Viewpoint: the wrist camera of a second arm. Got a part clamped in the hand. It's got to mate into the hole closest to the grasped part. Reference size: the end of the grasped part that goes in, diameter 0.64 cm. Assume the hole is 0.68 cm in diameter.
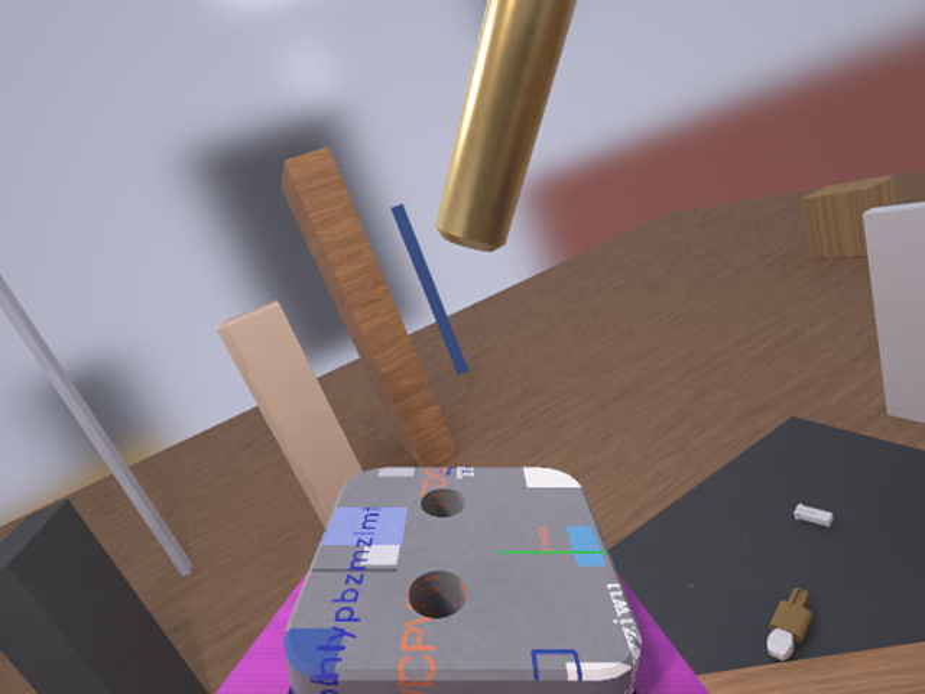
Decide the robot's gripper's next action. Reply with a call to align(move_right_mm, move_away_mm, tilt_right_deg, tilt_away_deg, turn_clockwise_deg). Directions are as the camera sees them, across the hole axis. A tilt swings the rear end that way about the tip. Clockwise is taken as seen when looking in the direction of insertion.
align(-3.4, 0.2, -15, 4, 0)

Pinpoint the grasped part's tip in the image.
x=467, y=243

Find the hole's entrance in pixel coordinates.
x=437, y=593

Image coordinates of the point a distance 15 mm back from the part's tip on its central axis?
x=518, y=53

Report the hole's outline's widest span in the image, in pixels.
59 px

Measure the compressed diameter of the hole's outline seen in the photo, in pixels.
48 px

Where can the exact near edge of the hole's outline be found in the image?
x=437, y=618

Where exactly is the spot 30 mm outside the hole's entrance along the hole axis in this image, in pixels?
x=432, y=348

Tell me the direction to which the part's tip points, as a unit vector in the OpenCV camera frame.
[-0.25, 0.90, 0.36]

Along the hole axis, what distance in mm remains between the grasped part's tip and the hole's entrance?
39.9 mm

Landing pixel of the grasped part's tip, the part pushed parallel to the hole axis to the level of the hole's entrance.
x=466, y=593

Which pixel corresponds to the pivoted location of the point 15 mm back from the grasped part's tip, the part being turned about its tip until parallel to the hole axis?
x=468, y=49
